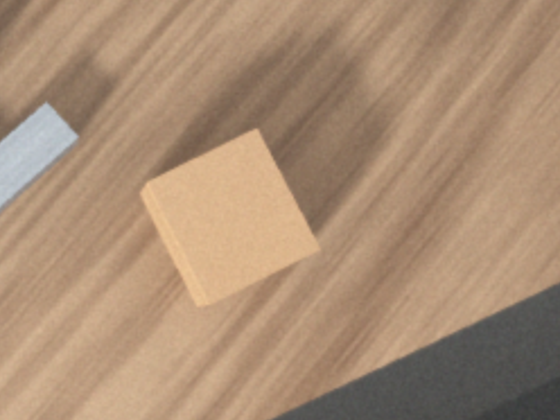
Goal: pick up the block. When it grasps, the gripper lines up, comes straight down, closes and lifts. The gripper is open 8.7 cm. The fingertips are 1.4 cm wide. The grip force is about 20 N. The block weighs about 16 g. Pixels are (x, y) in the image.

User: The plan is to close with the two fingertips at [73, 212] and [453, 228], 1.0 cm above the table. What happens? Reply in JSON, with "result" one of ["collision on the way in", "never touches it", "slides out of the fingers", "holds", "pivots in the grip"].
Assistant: {"result": "holds"}
